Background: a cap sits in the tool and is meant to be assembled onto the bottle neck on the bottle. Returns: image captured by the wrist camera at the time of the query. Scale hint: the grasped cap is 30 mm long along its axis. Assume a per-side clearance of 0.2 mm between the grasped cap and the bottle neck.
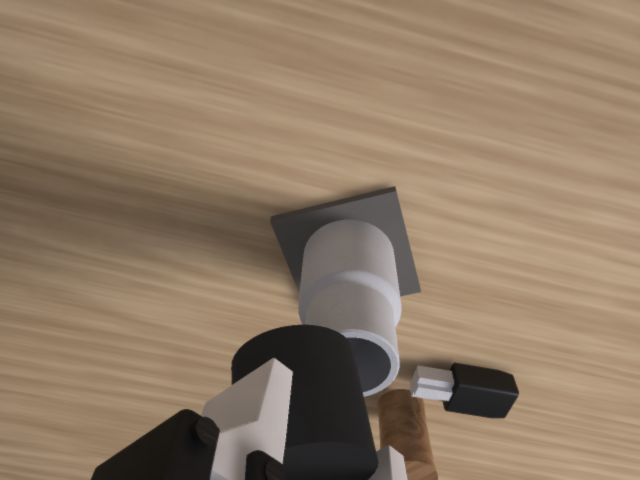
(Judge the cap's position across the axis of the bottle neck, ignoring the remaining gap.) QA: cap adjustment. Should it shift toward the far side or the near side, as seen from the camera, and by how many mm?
Far side, 5.6 mm

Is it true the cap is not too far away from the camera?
Yes

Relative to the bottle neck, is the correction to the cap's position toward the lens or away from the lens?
Away from the lens

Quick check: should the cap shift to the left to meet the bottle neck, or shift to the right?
It should shift to the right.

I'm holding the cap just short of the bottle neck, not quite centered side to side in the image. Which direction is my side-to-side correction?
Rightward.

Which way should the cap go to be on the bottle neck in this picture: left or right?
right

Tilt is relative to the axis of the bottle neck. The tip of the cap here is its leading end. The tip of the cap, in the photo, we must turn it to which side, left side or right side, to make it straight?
right

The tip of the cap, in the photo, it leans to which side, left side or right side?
left

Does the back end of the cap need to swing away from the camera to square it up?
No
